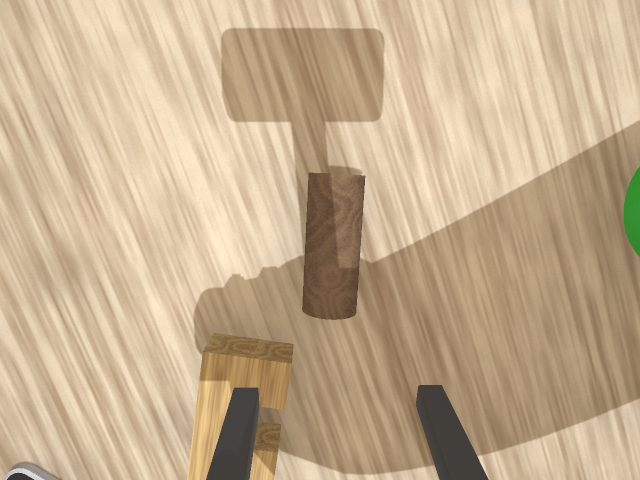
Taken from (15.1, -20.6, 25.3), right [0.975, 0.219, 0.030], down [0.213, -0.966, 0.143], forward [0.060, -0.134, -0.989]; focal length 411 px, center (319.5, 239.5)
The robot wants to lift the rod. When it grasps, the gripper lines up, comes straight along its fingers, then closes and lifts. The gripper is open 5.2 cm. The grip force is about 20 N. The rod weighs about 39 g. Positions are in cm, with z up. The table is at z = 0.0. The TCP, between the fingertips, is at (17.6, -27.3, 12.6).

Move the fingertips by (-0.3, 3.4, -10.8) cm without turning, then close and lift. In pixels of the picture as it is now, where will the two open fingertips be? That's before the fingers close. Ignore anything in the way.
(287, 245) and (377, 245)

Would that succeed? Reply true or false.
true

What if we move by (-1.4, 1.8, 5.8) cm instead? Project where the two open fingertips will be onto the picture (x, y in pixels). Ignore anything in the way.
(164, 463) and (451, 458)

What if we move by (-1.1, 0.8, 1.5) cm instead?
(219, 393) and (399, 390)

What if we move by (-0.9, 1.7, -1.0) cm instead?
(245, 331) and (396, 329)

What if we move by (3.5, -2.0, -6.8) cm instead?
(334, 376) and (437, 375)
